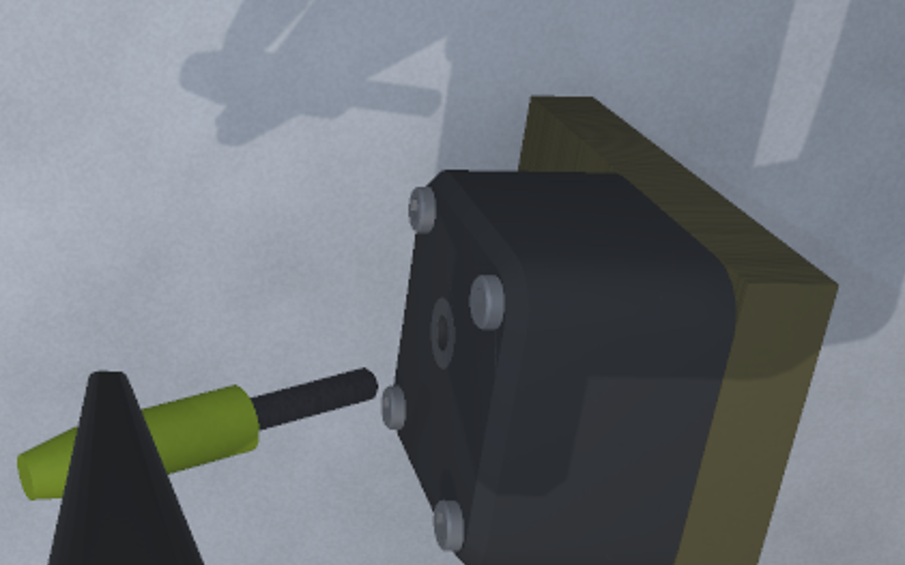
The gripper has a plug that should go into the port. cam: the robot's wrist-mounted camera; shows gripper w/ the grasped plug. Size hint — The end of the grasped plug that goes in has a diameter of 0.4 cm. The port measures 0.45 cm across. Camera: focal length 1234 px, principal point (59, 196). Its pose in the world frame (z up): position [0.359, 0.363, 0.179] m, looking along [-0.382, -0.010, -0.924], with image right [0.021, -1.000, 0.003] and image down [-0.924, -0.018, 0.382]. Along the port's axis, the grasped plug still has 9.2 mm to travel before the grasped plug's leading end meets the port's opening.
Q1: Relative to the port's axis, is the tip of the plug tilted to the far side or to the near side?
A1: far side

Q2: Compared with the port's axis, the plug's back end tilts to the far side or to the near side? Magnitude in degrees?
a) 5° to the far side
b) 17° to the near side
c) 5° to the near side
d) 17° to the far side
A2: b

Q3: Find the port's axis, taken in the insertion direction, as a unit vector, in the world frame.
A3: [0.00, -1.00, 0.00]

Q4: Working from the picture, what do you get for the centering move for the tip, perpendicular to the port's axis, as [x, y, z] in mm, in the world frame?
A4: [5.0, 0.0, -3.7]

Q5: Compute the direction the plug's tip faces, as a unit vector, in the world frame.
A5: [0.07, -0.93, -0.37]

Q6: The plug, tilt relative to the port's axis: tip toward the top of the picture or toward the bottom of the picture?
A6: up

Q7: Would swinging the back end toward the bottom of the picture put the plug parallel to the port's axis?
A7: no

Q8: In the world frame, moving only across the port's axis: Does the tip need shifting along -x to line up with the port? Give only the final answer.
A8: no

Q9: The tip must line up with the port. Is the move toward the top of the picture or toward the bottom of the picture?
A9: up

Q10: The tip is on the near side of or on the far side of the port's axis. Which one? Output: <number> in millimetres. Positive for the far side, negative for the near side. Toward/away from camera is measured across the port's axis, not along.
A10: -1

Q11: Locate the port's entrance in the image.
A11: (442, 333)

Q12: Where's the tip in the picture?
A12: (371, 382)

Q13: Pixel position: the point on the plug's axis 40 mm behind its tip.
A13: (70, 464)

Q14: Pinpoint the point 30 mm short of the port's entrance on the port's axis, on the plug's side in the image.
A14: (201, 329)

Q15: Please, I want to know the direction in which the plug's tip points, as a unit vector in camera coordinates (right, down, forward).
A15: [0.93, -0.18, 0.32]

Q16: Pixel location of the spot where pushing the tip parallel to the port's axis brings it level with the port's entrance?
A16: (445, 383)
